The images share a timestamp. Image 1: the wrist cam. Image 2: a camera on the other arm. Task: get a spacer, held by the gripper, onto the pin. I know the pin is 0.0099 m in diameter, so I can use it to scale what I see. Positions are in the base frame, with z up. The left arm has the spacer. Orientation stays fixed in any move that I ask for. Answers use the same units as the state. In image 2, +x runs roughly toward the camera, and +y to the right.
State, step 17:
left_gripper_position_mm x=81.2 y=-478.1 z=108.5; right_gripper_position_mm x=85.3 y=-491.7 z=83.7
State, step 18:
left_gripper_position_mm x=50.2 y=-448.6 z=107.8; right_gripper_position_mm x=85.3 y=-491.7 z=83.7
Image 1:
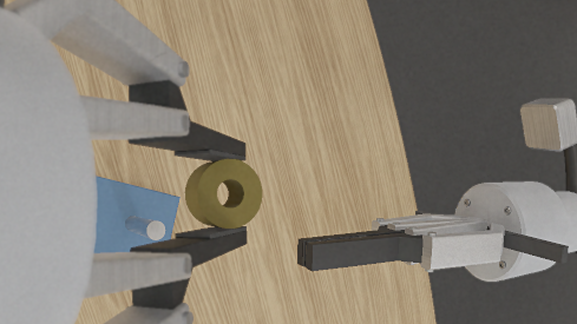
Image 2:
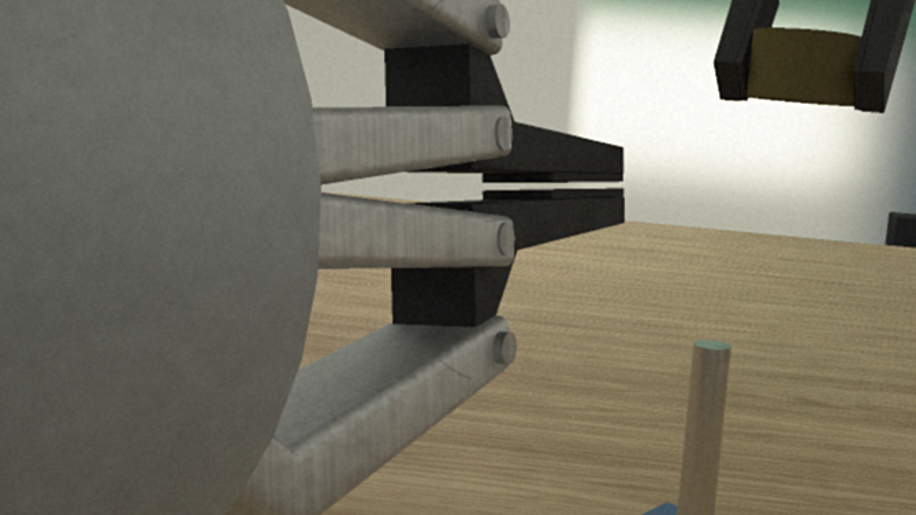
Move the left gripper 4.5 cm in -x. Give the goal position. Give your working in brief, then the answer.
Now at x=50.2 y=-448.6 z=107.8
Move by x=-45.0 y=0.0 z=0.0
x: 50.2 - 45.0 = 5.2
y: -448.6 + 0.0 = -448.6
z: 107.8 + 0.0 = 107.8
=> x=5.2 y=-448.6 z=107.8
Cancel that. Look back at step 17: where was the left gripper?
x=81.2 y=-478.1 z=108.5
